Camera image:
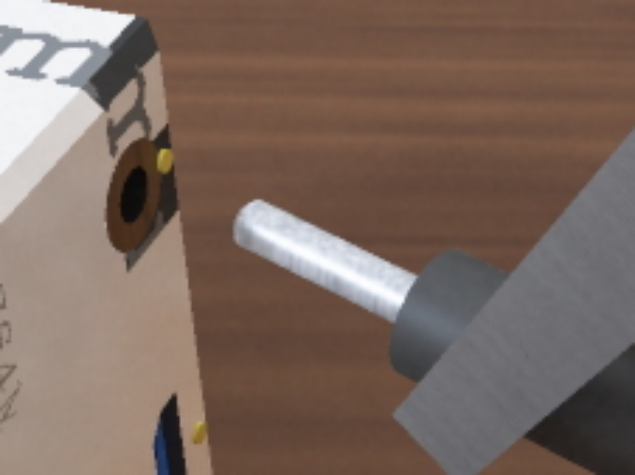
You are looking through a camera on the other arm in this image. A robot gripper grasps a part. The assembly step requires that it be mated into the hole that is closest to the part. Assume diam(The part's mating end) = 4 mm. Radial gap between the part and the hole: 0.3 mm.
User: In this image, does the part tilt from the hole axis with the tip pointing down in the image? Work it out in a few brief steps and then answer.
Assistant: Tip at (244, 220)
30 mm back along its center line: (563, 377)
If it were straight, that would be at (606, 289)
The difference has a component of 93.7 px down in the image
At about 13.43 px/mm, that's 93.7 / 13.43 = 7.0 mm
Its tail end leans asin(7.0 / 30) = 13° that way, so its tip points up in the image
Answer: no

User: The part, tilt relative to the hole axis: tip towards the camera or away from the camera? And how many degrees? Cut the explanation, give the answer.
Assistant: away, 8°

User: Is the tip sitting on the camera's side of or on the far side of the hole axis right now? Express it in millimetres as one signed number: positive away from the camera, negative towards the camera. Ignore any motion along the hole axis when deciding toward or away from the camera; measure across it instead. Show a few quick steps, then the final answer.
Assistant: Tip at (244, 220), hole at (133, 195)
Gap along the axis ≈ 9.1 mm
Pushed straight in, it lands at (141, 200)
Its miss has a component of 8.7 px away from the camera
Scale that way ≈ 5.44 px/mm
Offset = 8.7 / 5.44 = 1.6 mm
Answer: 1.6

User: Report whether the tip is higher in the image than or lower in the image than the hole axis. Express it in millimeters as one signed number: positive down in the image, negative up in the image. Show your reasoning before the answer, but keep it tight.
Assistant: Tip at (244, 220), hole at (133, 195)
Gap along the axis ≈ 9.1 mm
Pushed straight in, it lands at (141, 200)
Its miss has a component of 3.5 px down in the image
Scale that way ≈ 12.5 px/mm
Offset = 3.5 / 12.5 = 0.3 mm
Answer: 0.3
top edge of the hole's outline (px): (139, 166)
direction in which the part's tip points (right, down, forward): [-0.84, -0.37, 0.40]
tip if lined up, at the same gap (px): (237, 215)
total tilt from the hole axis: 16°
